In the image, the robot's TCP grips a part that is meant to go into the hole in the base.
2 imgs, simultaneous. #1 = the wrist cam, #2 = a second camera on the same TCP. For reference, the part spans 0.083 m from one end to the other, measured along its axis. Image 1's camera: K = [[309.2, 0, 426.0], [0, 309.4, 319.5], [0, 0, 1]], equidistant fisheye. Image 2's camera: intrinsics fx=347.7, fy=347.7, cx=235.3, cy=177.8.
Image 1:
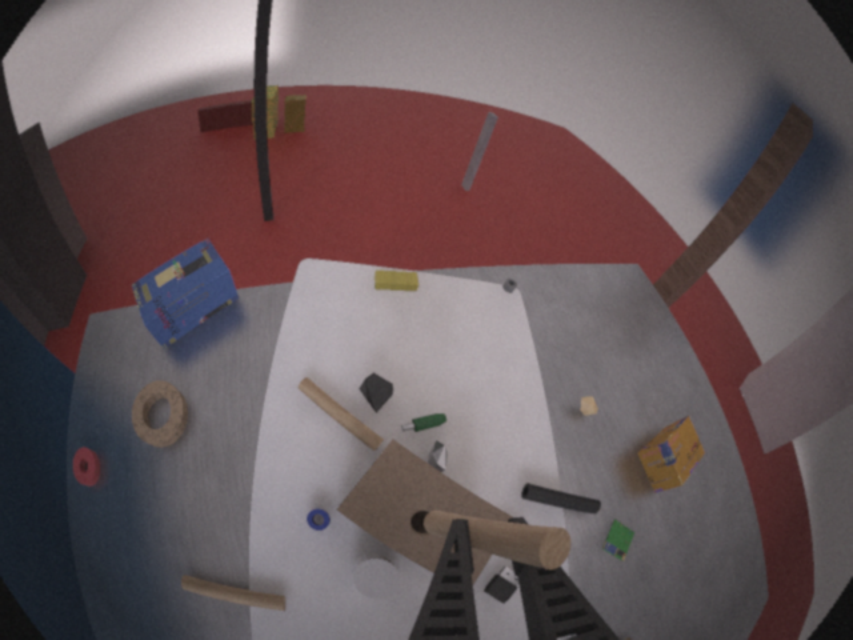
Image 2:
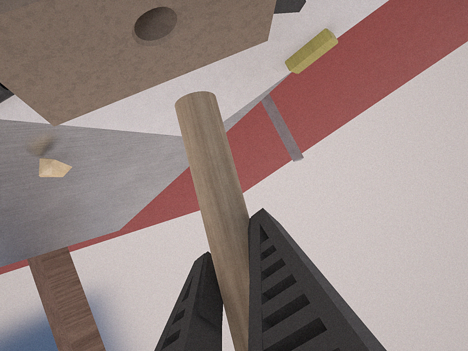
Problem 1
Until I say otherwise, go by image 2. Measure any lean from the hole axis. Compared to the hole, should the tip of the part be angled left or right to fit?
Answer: Left.
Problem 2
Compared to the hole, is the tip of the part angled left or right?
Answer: Right.
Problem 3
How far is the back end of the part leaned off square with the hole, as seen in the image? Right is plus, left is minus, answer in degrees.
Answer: -10.6°
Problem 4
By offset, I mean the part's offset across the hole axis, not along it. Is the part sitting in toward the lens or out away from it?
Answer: out
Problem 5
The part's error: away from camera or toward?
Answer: Away from the camera.
